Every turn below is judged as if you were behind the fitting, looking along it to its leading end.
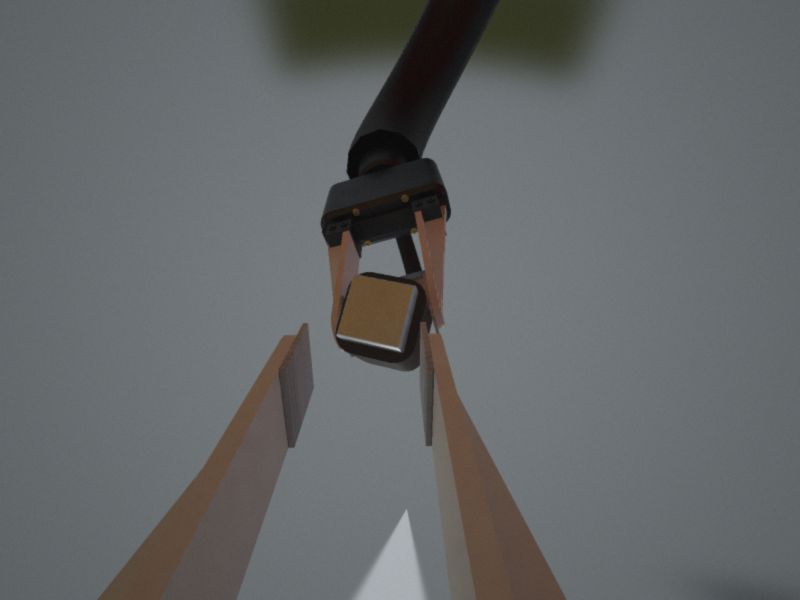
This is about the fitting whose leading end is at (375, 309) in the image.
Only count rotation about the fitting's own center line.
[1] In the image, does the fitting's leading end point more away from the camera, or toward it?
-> Toward

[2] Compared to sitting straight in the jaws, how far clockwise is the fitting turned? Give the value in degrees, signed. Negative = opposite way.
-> -25.4
